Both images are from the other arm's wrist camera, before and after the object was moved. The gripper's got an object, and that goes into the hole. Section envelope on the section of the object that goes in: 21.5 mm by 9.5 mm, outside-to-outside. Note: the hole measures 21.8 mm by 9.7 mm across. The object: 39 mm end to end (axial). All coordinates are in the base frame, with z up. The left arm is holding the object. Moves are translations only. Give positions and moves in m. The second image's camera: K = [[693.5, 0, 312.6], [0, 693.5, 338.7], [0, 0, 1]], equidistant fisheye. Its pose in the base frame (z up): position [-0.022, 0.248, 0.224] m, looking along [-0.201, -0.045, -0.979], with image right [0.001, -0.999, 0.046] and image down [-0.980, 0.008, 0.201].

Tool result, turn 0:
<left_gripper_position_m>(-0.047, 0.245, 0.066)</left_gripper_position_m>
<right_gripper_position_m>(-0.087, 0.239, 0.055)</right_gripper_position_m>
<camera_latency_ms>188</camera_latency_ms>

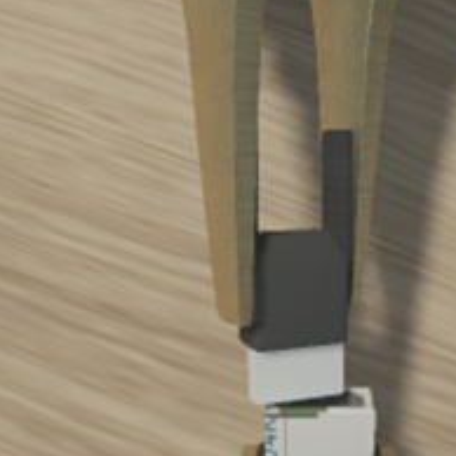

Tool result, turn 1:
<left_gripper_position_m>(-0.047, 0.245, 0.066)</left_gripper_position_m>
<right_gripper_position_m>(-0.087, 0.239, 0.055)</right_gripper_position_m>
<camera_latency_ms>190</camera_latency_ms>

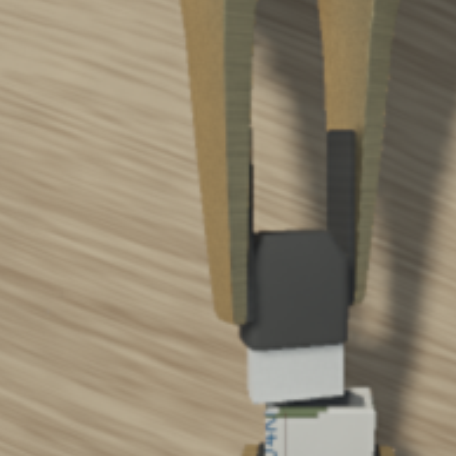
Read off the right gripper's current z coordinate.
0.055
